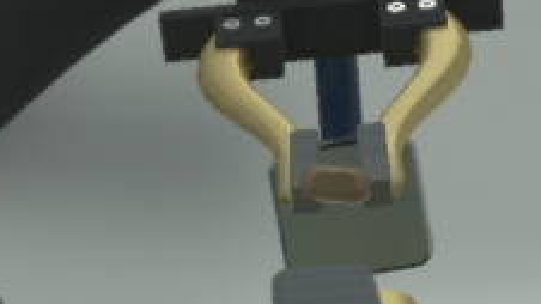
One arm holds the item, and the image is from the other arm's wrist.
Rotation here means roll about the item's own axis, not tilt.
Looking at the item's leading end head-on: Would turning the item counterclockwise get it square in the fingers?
yes
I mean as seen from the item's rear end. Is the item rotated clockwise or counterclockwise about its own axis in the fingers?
counterclockwise
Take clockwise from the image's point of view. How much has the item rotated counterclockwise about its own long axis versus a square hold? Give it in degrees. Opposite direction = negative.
-9
